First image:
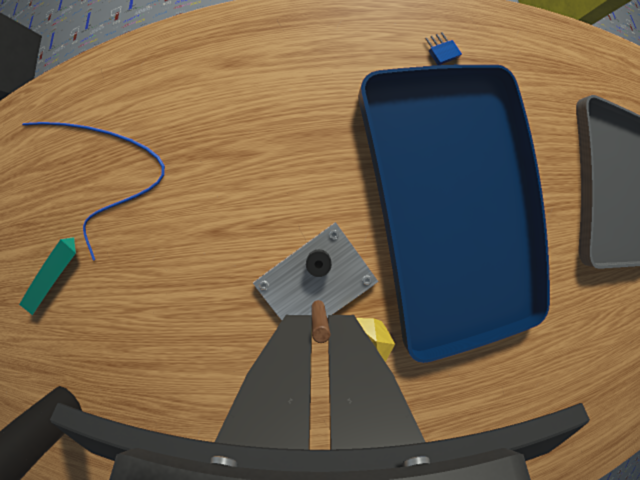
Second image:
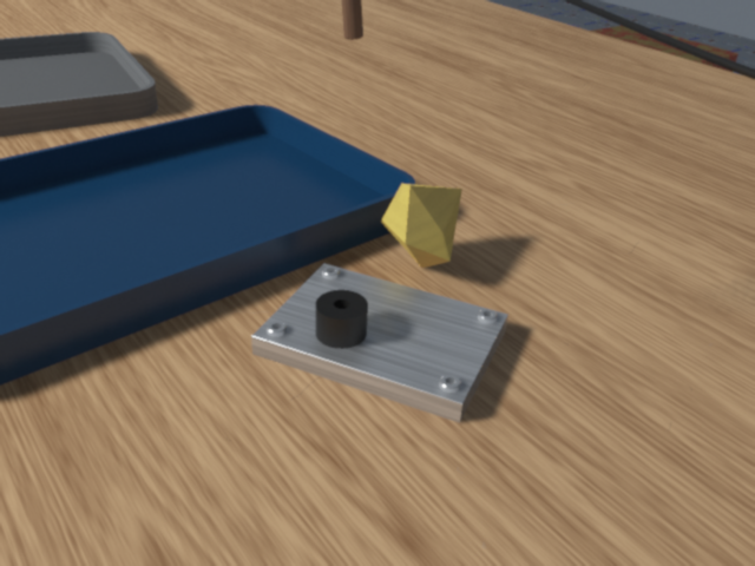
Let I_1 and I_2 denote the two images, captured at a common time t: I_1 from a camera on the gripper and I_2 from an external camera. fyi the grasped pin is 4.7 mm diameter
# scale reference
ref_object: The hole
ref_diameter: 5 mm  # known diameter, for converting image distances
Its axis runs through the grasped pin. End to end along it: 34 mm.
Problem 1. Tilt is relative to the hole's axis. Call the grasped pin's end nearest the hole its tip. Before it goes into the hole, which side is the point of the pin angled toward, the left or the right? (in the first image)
It's angled toward the left.

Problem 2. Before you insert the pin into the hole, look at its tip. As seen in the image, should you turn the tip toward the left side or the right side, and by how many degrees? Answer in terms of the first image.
The right side, 2 degrees

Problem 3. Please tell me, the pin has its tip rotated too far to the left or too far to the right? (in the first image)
Too far to the left.

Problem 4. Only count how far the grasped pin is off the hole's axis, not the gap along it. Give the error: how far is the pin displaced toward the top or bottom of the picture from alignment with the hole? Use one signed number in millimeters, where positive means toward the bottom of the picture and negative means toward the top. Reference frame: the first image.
+2 mm

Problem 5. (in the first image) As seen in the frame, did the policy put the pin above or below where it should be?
Below

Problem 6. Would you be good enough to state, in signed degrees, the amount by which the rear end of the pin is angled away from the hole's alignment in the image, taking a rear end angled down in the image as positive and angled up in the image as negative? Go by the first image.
-5°
